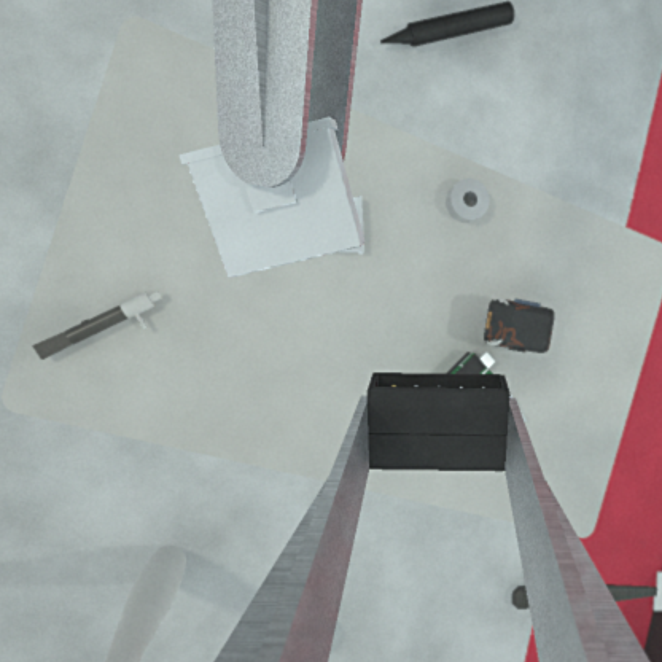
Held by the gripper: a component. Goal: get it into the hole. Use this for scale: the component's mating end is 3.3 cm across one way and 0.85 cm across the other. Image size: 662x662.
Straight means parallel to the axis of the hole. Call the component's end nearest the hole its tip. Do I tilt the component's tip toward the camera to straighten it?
No.

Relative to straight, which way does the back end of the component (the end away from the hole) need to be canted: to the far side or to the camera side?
Camera side

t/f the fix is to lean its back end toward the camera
true

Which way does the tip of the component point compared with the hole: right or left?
Right

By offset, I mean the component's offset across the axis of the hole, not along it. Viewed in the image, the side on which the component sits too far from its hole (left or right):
Left

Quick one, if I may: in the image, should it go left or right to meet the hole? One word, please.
right

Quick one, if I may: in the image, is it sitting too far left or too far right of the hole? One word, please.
left
